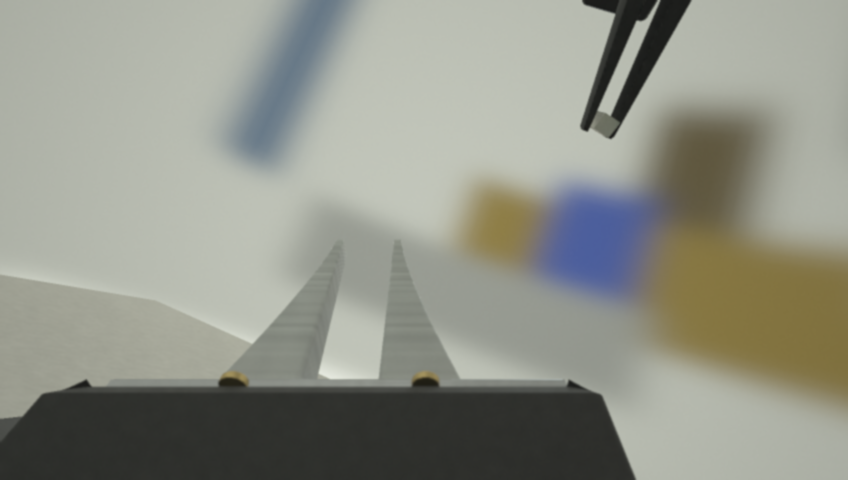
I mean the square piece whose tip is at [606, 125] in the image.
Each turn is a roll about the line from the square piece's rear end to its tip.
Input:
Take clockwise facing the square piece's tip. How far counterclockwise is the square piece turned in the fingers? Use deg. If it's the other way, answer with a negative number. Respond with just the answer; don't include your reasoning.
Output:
-16.0

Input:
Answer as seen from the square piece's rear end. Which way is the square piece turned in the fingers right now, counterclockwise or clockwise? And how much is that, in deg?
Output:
16.0° counterclockwise

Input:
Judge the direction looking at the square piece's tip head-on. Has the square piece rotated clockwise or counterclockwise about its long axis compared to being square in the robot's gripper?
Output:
Clockwise
